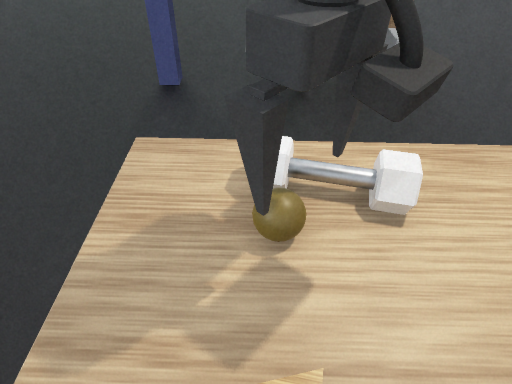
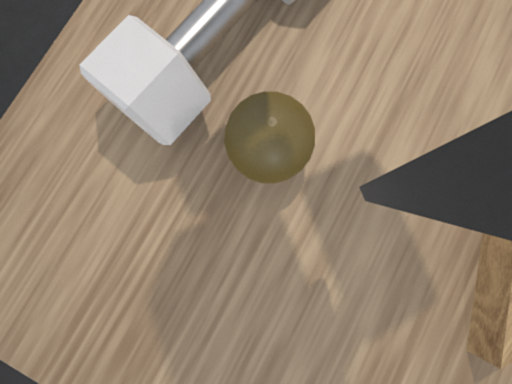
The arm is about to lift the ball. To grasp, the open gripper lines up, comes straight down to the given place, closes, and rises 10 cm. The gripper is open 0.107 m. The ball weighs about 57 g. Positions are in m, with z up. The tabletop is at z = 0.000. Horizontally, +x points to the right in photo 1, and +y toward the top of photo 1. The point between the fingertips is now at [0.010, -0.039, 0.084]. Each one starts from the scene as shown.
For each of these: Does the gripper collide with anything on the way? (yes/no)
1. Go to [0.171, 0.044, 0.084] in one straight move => no
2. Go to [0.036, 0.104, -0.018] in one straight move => yes
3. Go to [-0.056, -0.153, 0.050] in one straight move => no
